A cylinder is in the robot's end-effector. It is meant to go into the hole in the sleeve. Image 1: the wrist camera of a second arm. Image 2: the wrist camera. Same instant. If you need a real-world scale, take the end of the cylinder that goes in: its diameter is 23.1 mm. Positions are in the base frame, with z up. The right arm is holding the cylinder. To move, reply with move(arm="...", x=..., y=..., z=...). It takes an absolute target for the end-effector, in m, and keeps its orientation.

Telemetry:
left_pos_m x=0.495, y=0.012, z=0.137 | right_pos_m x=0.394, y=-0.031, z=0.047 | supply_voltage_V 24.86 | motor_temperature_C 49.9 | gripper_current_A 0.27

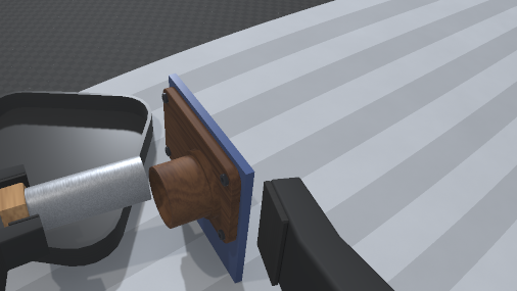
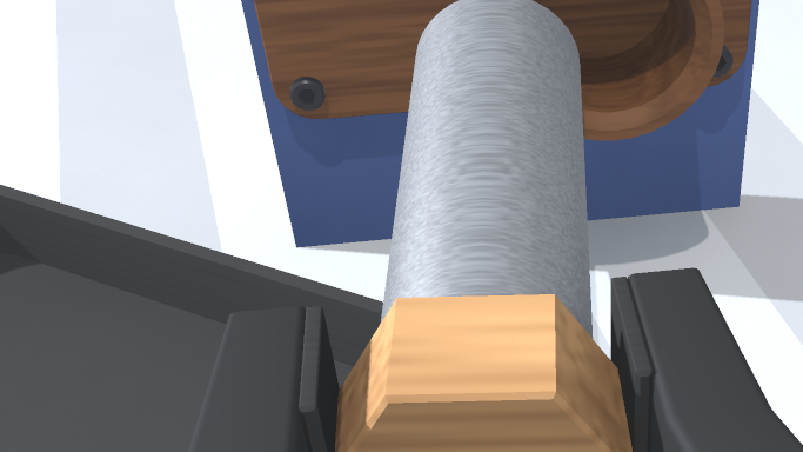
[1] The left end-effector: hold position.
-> move(arm="left", x=0.495, y=0.012, z=0.137)
